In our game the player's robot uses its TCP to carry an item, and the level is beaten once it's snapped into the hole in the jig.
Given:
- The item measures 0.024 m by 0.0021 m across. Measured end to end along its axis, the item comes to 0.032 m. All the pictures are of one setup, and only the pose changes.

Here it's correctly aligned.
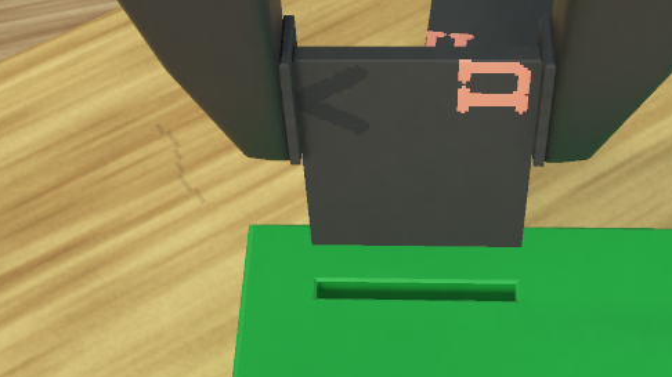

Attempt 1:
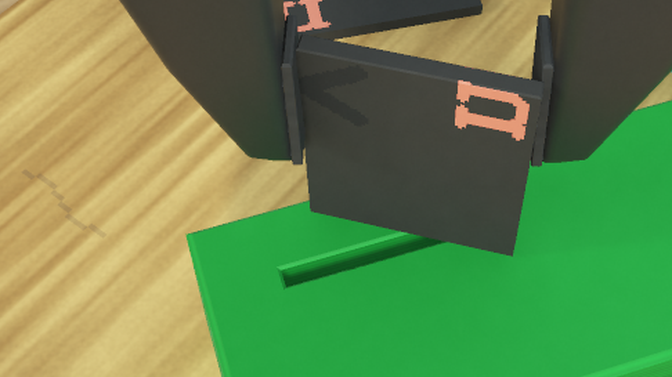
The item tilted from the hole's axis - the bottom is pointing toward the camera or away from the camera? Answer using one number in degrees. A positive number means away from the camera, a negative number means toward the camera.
5.7
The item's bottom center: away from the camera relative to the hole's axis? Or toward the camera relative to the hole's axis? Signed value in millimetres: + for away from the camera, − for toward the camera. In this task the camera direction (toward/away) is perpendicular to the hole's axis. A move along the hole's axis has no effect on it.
2.4
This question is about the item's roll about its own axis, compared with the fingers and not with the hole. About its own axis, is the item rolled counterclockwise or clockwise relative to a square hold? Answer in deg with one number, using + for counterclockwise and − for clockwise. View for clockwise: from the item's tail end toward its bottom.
-12.8

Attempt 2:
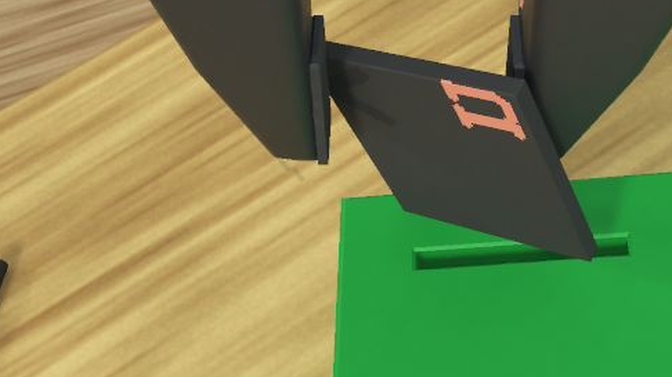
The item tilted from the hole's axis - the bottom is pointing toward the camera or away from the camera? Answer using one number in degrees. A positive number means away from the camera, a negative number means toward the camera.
0.7
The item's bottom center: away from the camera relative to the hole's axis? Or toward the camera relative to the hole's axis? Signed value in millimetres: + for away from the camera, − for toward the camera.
2.2
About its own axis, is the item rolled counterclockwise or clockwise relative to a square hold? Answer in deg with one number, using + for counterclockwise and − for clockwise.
-25.9

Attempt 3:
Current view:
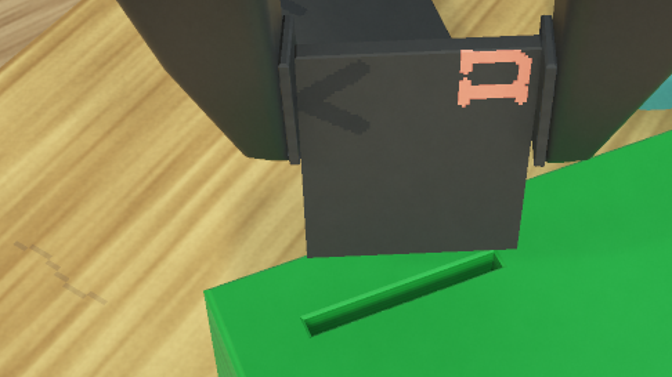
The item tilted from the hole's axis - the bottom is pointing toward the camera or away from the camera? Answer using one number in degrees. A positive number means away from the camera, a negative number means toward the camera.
-0.3
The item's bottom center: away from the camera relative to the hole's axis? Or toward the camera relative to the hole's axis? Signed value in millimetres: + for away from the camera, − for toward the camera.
2.5
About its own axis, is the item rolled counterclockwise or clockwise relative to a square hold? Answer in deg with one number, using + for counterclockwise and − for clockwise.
4.8

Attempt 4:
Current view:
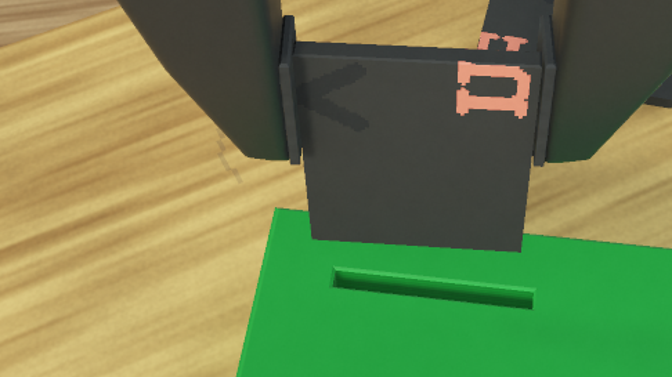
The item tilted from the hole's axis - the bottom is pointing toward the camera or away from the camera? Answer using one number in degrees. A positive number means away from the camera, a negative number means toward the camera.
0.0
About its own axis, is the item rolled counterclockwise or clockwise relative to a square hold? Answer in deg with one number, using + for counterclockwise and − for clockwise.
-3.5

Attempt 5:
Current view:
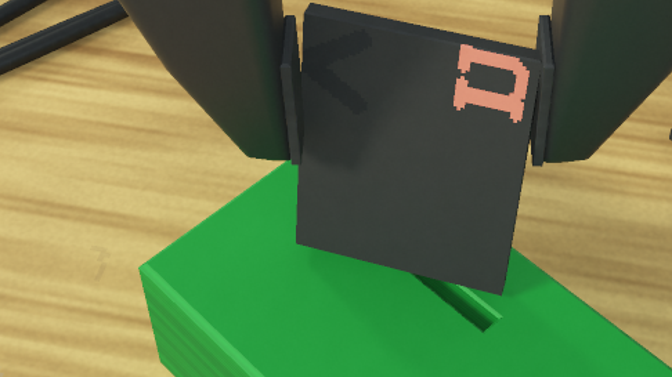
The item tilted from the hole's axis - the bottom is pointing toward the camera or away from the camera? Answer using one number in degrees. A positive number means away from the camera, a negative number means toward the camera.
-9.7
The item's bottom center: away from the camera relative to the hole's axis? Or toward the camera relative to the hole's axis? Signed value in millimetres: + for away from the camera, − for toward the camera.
-1.4
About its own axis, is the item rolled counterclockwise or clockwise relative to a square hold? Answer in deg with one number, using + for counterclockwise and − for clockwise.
-14.4
